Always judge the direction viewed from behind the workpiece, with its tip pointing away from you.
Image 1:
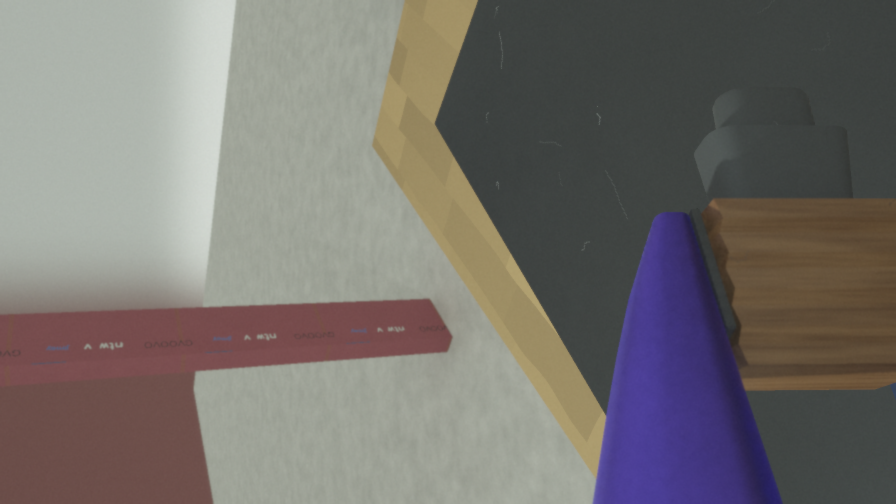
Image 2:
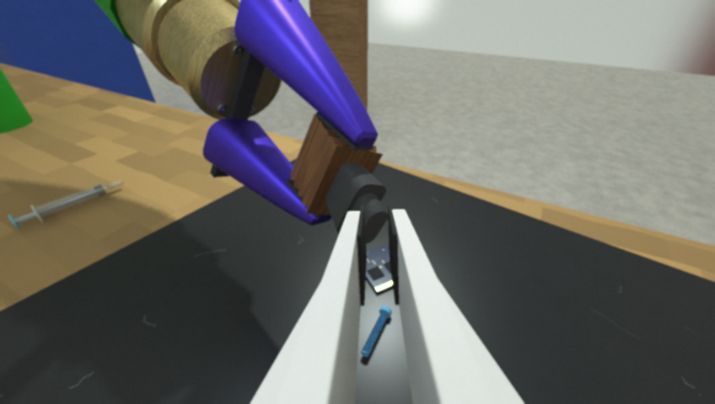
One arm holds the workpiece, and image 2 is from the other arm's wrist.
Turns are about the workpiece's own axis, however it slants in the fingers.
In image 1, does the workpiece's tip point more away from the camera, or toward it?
away
